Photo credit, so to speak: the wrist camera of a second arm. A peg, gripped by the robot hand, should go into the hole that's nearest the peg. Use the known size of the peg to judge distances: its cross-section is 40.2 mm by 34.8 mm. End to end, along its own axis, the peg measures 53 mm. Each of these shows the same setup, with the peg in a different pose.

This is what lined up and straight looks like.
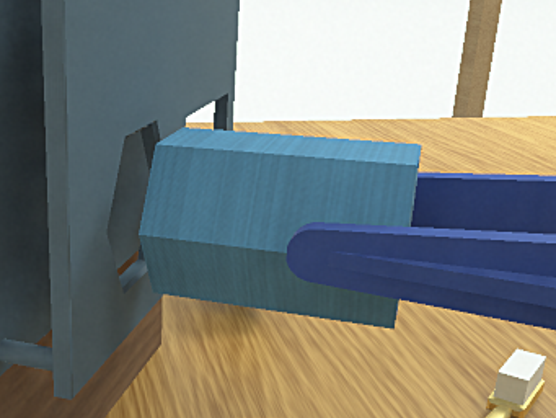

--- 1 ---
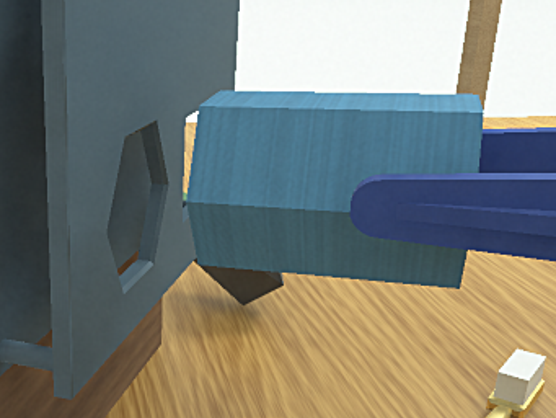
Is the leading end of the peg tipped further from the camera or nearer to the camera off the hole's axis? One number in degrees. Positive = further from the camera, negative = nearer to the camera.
-1
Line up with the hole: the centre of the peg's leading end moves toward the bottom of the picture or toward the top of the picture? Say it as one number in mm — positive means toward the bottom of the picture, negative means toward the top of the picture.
+8.3
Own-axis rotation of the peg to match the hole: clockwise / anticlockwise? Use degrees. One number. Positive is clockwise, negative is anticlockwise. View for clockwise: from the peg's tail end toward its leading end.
+1
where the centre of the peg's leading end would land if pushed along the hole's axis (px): (137, 169)
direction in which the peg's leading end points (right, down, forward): [-0.93, -0.10, 0.34]

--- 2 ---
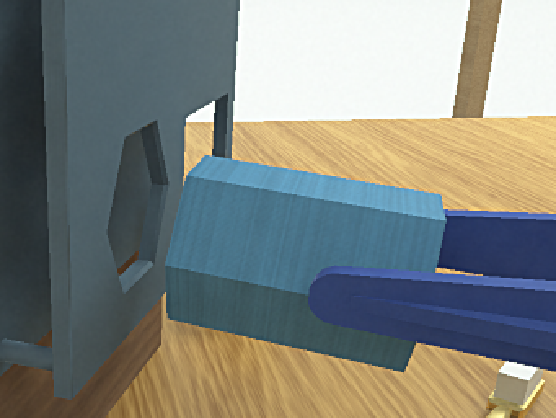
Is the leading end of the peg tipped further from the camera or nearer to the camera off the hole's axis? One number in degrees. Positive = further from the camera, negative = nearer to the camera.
-5
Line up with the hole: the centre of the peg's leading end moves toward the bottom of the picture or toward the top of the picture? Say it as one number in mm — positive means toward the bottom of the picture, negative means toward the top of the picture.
-5.8
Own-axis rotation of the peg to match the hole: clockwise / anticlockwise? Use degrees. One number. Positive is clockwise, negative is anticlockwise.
0
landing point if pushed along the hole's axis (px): (140, 230)
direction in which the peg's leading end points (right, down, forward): [-0.94, -0.21, 0.27]

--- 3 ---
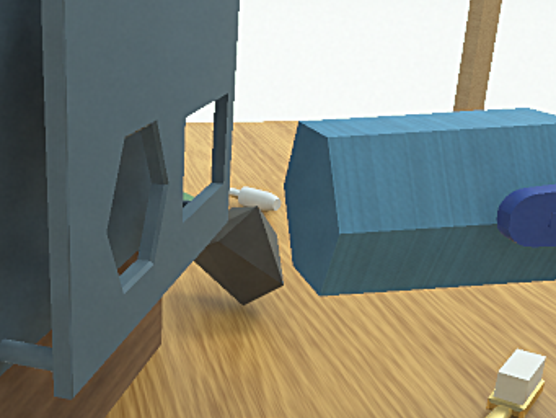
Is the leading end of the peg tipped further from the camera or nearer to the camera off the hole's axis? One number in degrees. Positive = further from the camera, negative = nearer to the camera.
-25
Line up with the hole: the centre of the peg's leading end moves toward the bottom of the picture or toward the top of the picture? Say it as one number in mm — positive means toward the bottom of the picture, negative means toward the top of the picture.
+3.8
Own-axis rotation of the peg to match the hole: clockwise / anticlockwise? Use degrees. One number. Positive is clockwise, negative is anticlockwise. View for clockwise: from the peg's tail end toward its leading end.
-1
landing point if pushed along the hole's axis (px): (144, 190)
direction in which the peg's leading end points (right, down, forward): [-1.00, 0.07, -0.04]

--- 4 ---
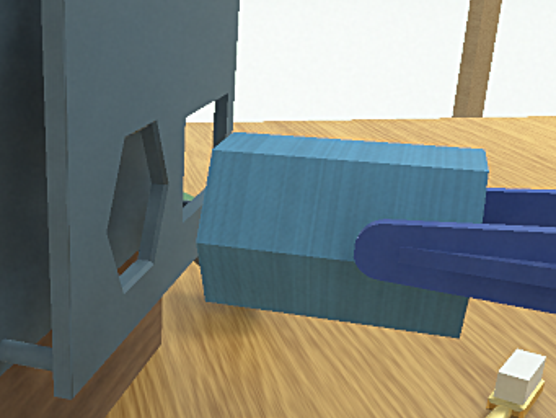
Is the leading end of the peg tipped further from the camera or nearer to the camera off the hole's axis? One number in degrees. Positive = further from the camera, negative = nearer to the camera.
-1
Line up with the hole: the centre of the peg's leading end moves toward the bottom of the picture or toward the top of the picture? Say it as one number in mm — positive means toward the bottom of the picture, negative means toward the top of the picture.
-0.2
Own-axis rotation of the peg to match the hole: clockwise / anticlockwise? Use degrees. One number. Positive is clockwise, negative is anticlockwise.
0
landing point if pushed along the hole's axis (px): (140, 206)
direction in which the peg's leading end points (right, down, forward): [-0.93, -0.13, 0.35]
